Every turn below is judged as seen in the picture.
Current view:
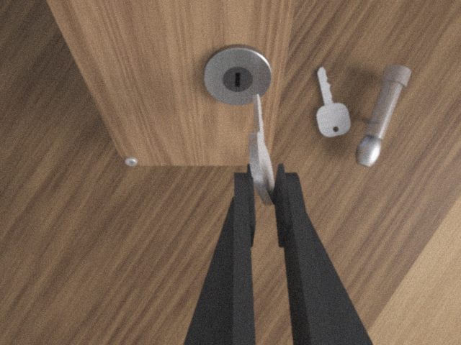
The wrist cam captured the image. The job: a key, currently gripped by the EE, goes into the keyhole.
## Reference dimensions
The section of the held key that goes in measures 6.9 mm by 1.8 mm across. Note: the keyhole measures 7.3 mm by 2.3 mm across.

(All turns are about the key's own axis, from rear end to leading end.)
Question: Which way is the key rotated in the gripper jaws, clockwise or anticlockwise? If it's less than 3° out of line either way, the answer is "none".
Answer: anticlockwise

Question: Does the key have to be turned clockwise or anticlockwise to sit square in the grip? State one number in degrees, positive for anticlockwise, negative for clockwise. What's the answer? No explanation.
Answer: -19
